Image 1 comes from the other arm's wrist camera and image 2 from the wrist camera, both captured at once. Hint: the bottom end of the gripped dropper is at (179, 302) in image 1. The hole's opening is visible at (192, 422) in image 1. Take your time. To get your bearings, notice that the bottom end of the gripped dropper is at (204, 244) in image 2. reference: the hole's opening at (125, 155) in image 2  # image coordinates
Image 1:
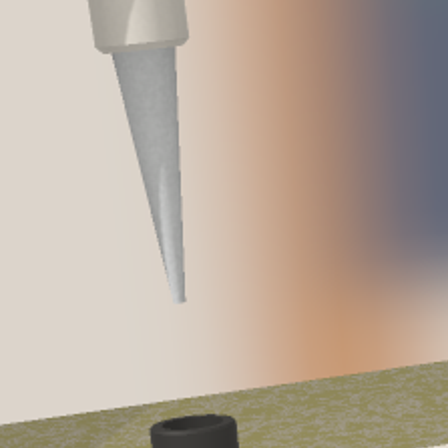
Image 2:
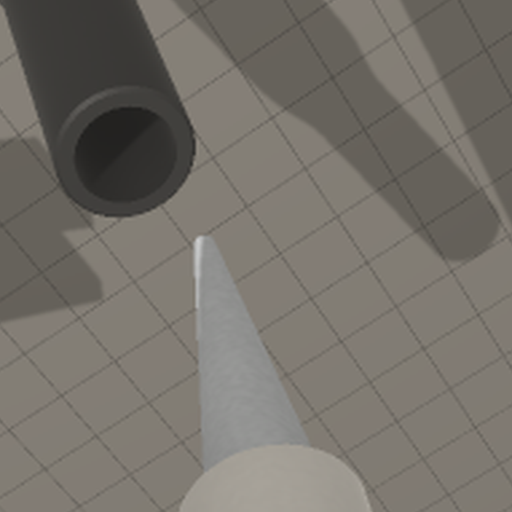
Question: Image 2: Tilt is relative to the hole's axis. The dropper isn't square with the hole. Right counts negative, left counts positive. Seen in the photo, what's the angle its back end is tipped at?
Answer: 5°
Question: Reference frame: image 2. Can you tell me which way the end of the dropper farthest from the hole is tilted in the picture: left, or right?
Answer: Left
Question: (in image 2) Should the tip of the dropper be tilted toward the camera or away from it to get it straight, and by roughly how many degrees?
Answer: Toward the camera, 2°
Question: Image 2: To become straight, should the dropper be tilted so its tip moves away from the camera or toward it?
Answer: It should be tilted so its tip moves toward the camera.
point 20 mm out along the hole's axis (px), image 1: (178, 296)
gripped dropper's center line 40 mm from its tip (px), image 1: (141, 36)
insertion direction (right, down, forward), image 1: [0.08, 0.97, 0.25]
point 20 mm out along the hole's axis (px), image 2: (167, 265)
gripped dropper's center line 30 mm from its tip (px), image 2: (254, 447)
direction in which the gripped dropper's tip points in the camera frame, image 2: [-0.11, -0.66, 0.74]
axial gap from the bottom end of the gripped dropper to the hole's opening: 19 mm
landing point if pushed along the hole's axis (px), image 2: (162, 143)
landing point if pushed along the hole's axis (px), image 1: (192, 418)
